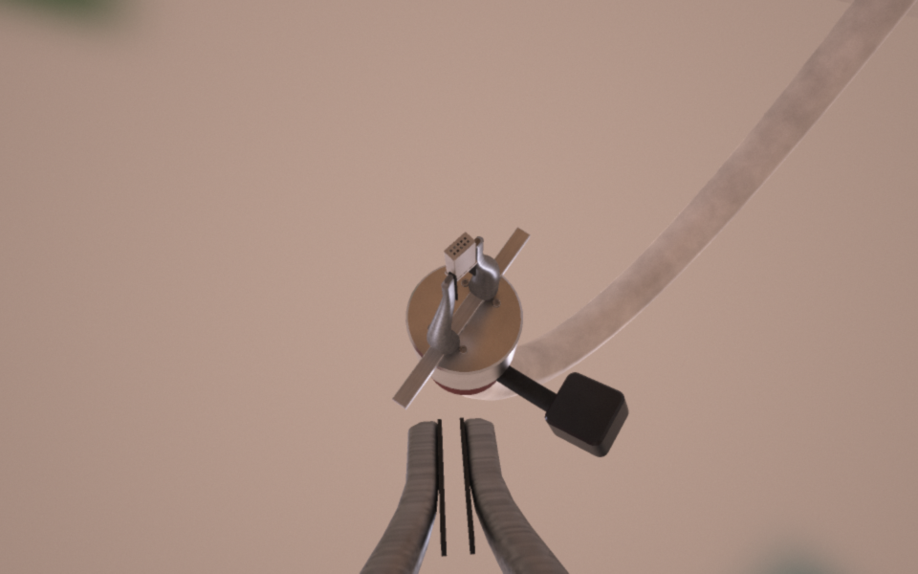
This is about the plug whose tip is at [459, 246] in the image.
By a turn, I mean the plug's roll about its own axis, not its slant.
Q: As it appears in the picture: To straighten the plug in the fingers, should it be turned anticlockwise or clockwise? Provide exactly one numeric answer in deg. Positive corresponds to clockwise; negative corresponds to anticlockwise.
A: -11

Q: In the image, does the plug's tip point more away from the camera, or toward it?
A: toward

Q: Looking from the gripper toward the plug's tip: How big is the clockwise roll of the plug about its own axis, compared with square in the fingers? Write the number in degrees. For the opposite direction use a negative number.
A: -11

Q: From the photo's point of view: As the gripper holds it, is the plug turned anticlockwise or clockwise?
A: clockwise

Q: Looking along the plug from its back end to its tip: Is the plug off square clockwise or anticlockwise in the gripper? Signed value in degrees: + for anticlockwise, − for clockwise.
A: 11
